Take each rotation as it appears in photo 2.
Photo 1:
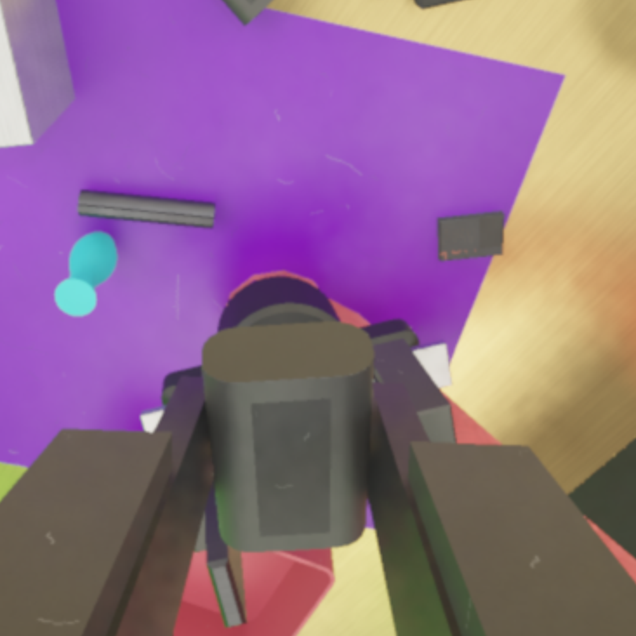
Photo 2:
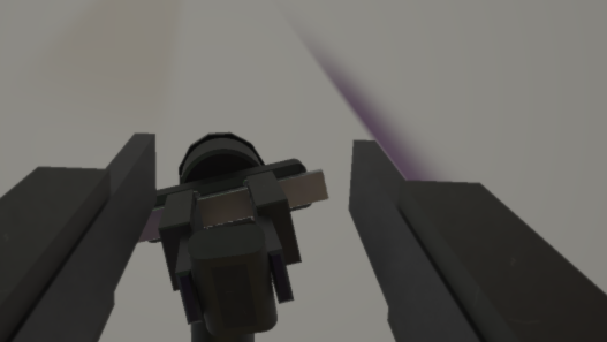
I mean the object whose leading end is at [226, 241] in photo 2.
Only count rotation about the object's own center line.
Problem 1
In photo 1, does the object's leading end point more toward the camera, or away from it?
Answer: away
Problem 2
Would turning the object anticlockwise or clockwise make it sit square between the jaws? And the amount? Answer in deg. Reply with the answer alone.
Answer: anticlockwise, 5.5°
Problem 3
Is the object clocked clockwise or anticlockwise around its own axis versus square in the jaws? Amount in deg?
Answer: clockwise, 5.5°
